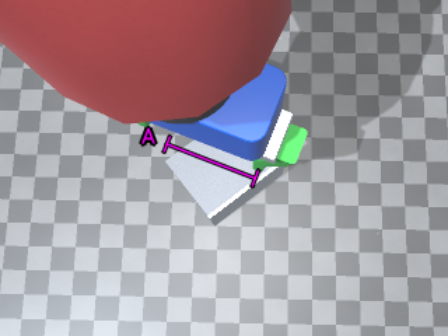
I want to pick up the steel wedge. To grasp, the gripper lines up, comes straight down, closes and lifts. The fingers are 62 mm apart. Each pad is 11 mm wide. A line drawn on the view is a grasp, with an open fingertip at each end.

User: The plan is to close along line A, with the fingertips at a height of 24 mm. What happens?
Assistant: A finger hits the steel wedge on the way in.
